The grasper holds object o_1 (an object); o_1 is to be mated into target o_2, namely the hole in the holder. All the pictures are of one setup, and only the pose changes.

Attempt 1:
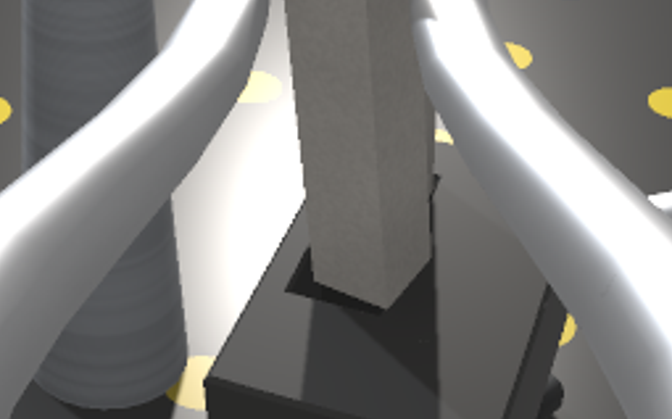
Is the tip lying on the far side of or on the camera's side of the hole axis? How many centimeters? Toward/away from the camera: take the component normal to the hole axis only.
camera's side, 0.09 cm

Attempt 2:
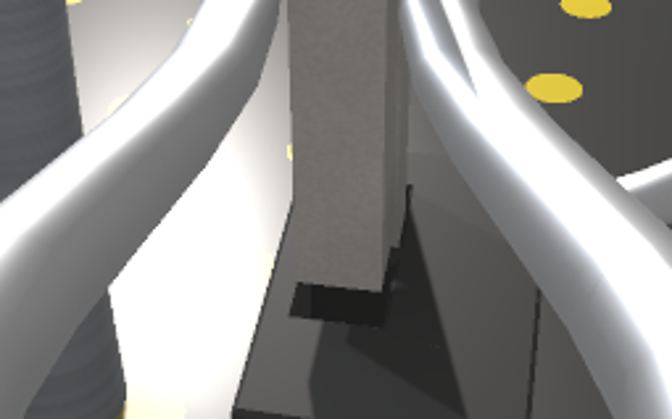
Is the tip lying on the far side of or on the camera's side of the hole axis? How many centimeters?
far side, 0.02 cm

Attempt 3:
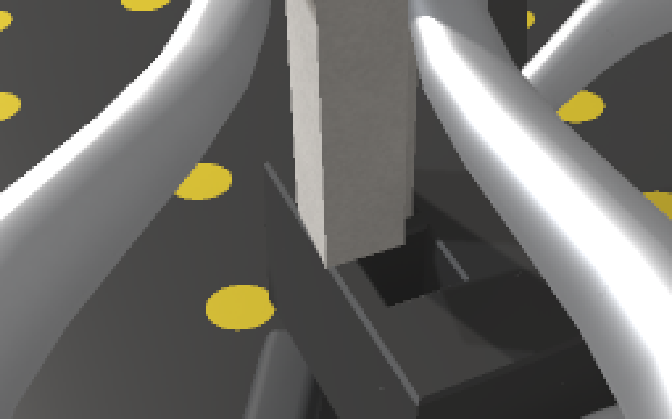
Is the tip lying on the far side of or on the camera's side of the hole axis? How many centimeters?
camera's side, 0.54 cm

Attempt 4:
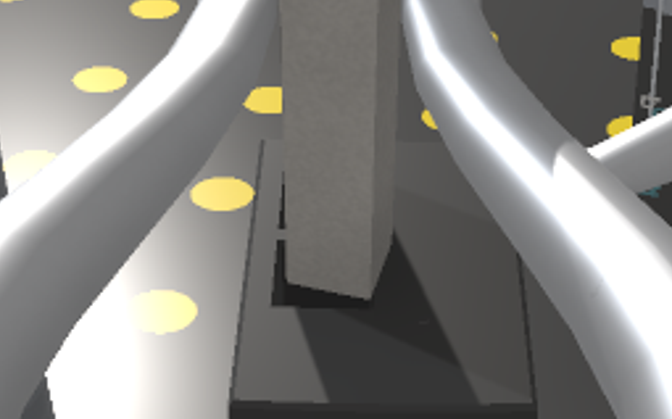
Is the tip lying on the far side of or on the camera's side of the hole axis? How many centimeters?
far side, 0.10 cm

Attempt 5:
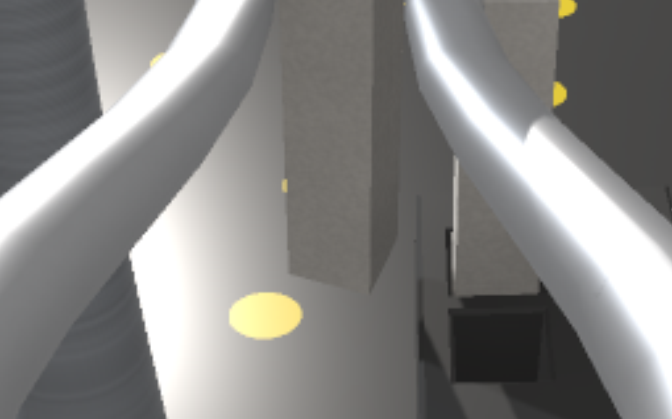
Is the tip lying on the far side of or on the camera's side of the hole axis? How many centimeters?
far side, 1.02 cm

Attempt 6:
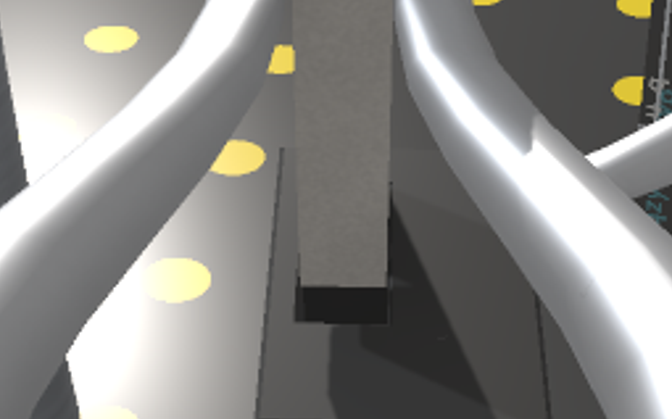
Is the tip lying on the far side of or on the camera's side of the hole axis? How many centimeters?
0.00 cm

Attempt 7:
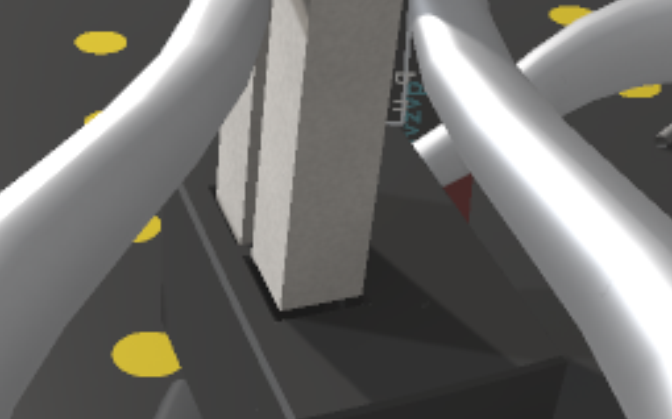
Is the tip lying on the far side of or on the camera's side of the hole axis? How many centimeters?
far side, 0.01 cm

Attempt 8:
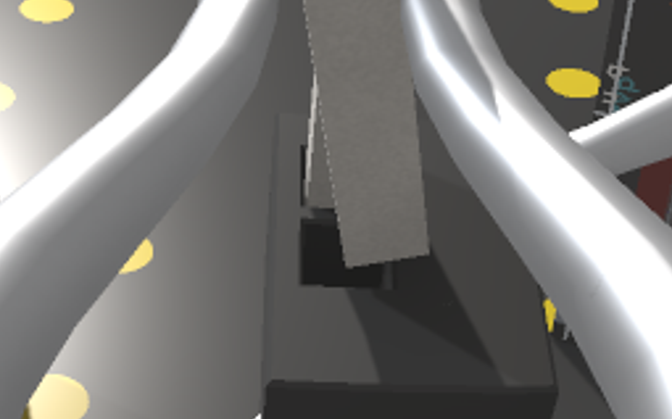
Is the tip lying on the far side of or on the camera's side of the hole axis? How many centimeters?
far side, 0.09 cm
